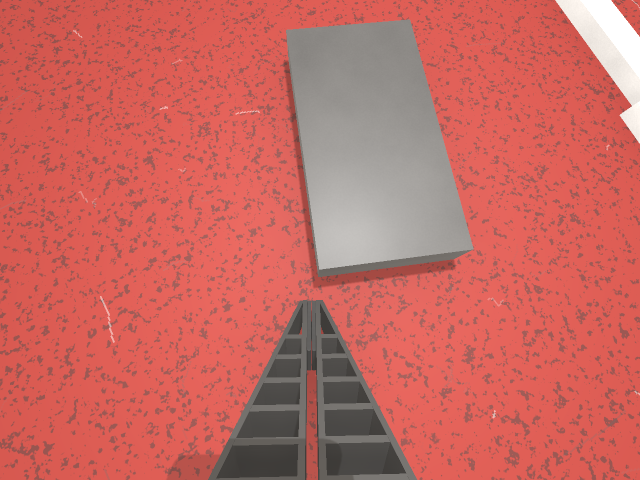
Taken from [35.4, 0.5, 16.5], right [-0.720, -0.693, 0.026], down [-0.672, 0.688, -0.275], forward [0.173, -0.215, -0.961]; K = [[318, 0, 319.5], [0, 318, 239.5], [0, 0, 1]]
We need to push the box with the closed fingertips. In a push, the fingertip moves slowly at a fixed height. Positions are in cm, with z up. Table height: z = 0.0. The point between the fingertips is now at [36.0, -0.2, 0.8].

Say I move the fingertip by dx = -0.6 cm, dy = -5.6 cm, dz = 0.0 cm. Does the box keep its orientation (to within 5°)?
No

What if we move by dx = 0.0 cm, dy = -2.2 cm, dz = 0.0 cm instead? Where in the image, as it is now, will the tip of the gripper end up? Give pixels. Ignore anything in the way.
[342, 277]
